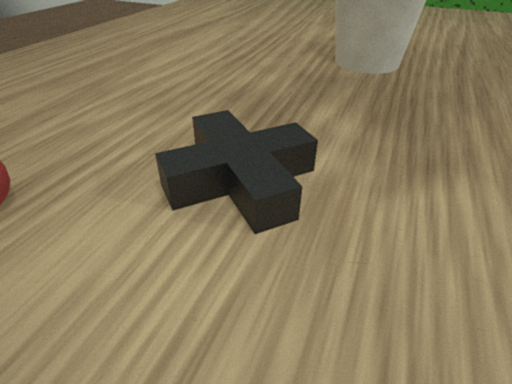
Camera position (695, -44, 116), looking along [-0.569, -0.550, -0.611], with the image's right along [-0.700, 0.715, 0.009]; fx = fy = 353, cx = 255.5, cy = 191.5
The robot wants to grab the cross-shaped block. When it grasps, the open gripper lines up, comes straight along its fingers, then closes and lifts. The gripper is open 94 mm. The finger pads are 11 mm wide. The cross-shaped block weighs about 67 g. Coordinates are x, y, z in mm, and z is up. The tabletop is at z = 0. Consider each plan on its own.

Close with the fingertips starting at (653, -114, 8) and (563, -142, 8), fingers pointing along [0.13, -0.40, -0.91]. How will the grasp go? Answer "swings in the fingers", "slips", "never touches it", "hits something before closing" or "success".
hits something before closing

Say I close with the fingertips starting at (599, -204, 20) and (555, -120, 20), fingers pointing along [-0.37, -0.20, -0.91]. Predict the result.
It slips out of the fingers as they lift.

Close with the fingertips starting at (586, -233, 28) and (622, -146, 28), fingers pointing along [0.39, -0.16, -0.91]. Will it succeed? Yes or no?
No

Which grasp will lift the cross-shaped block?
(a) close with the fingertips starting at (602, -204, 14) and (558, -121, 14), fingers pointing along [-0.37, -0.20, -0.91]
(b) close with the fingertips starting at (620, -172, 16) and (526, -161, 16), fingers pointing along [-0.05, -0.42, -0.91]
(a)

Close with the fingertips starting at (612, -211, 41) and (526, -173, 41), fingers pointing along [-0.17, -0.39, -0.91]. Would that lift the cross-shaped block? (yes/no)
no
